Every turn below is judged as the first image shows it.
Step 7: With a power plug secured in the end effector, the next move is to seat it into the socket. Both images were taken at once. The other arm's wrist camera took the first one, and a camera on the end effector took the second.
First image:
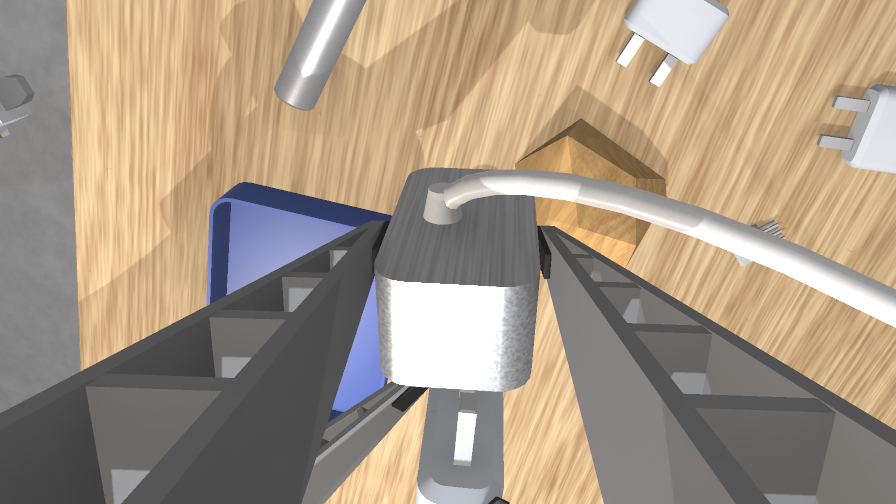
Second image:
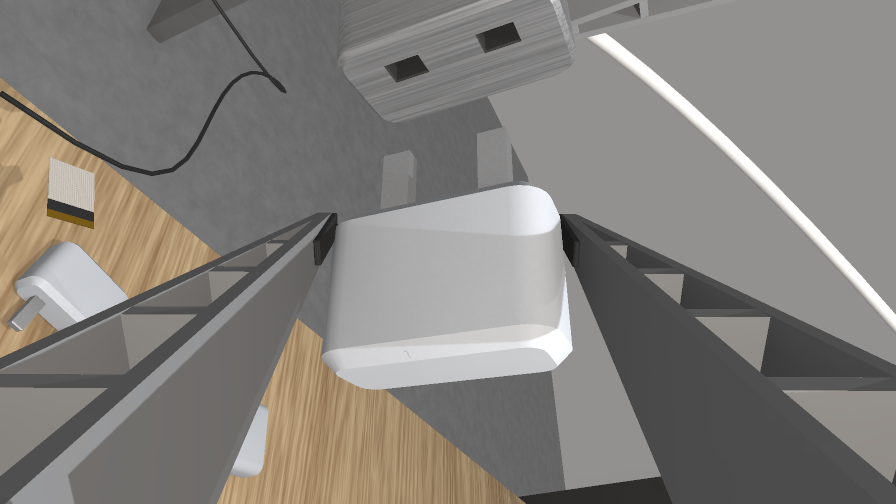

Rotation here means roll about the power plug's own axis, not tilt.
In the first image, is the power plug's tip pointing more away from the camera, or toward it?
toward

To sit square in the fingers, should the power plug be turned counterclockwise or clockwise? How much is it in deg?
counterclockwise, 22.1°
